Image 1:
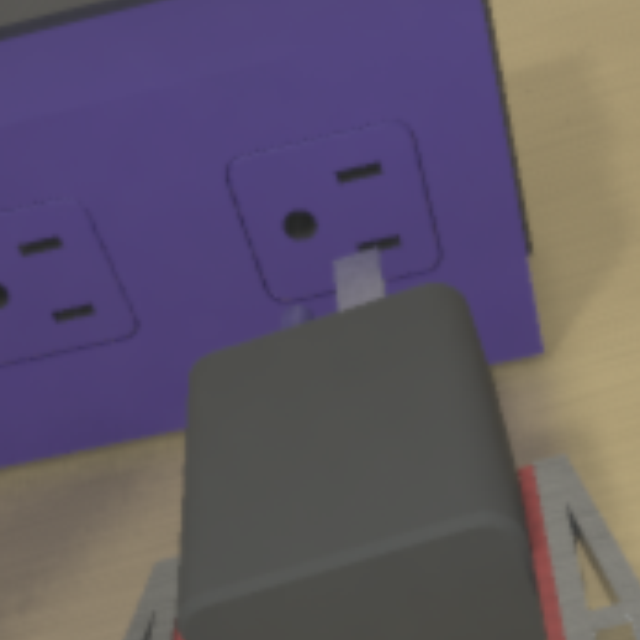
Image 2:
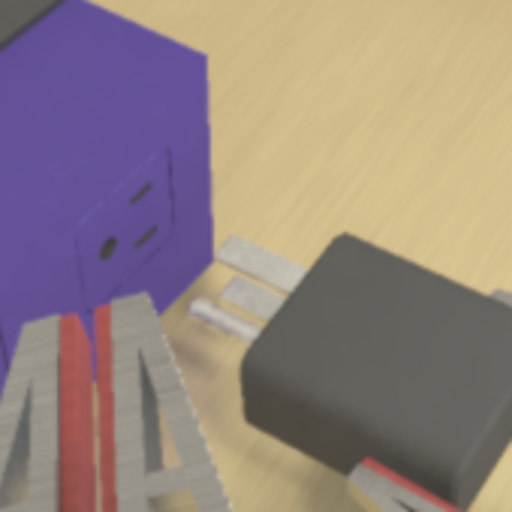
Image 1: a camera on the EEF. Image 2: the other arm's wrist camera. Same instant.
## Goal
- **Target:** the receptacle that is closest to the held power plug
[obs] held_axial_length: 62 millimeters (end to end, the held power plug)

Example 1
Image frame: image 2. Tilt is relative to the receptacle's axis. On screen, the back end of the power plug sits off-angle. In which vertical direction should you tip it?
Down
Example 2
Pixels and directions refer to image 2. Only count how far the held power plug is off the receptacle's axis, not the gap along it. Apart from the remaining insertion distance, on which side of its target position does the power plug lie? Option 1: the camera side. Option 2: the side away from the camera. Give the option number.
2
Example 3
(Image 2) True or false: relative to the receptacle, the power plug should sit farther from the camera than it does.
False
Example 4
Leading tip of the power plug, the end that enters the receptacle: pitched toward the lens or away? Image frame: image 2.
Toward the lens
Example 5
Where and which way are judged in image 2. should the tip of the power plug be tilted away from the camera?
yes
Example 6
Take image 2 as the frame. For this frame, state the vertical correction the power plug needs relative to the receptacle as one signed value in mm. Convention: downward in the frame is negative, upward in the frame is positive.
+2 mm
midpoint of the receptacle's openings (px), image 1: (336, 217)
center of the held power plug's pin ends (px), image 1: (337, 305)
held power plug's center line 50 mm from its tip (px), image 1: (362, 553)
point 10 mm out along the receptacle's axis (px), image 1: (337, 251)
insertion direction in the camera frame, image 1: [-0.05, -0.68, 0.73]
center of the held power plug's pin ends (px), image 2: (210, 285)
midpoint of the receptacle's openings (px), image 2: (127, 231)
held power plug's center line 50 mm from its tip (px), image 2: (443, 399)
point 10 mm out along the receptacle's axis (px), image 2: (167, 252)
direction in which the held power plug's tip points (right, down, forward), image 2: [-0.81, -0.41, 0.42]
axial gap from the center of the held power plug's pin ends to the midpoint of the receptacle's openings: 21 mm
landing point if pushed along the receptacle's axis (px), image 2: (126, 239)
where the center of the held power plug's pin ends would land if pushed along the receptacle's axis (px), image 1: (335, 228)
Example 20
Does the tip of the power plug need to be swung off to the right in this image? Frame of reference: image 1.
Yes.
